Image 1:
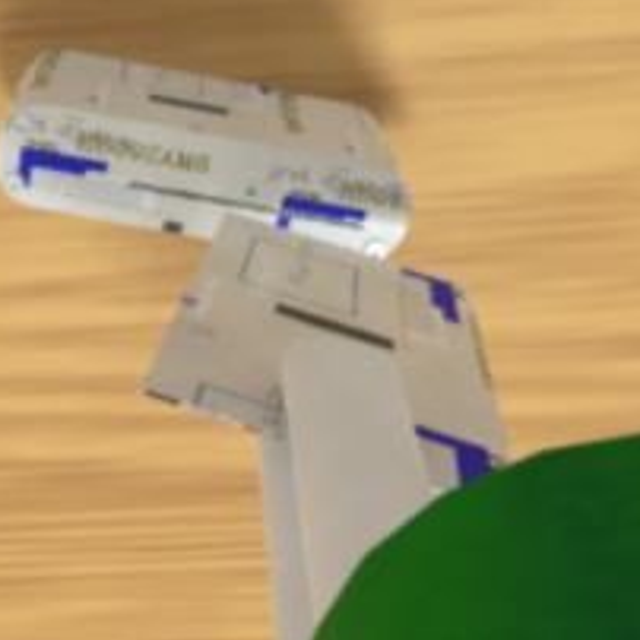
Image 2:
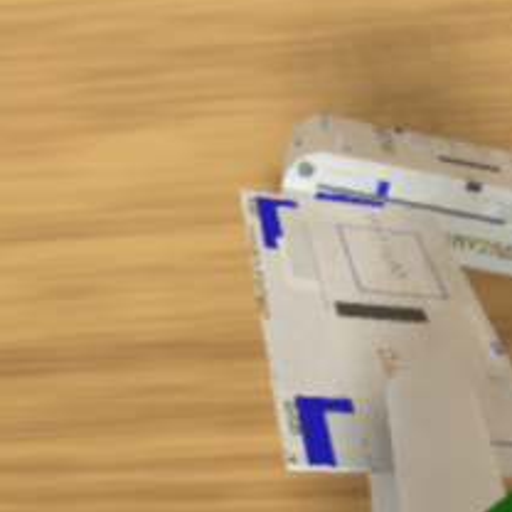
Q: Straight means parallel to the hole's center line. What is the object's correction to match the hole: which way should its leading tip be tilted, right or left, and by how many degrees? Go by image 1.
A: Left, 8 degrees

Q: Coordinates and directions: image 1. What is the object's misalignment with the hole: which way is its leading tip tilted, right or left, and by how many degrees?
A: Right, 8 degrees

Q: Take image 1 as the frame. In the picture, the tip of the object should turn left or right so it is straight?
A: left

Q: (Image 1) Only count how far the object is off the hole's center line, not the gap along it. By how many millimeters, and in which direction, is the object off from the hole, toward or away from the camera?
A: 9 mm away from the camera

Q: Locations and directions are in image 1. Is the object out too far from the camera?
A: Yes

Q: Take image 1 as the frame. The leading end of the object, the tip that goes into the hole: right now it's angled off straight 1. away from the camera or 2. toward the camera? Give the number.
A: 1

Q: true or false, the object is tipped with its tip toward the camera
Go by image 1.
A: false

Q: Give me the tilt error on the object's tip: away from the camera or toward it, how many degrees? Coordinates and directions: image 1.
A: Away from the camera, 13°

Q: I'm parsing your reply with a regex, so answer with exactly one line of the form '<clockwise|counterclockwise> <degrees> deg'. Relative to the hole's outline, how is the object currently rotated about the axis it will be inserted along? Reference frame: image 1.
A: clockwise 2 deg

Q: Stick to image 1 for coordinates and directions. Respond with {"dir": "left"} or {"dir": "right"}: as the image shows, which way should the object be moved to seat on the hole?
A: {"dir": "left"}

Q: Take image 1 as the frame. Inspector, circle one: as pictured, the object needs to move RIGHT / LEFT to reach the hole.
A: Left

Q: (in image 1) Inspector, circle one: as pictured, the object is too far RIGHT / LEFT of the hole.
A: Right
